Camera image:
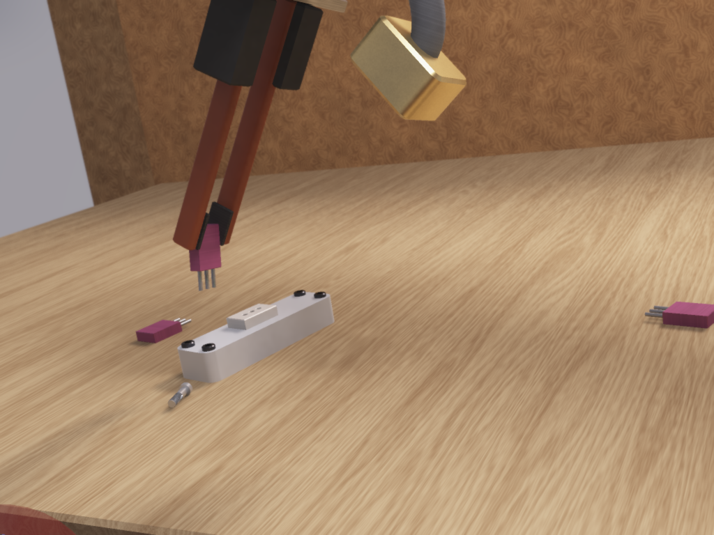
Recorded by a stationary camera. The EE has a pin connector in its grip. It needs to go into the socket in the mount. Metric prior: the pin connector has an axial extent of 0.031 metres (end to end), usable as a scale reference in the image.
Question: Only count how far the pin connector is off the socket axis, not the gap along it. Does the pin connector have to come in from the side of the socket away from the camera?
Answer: No
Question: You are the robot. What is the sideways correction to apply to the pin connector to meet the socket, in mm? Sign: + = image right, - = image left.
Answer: +19.5 mm
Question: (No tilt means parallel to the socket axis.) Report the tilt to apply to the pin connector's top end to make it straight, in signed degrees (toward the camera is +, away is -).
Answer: +6°
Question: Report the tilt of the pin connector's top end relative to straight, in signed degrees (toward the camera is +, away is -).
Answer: -6°
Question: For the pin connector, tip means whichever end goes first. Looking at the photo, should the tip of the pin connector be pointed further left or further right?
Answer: It should be pointed further right.
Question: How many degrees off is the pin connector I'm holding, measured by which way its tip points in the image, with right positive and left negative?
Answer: -7°
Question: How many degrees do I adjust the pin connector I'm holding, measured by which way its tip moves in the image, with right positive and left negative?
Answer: 7°
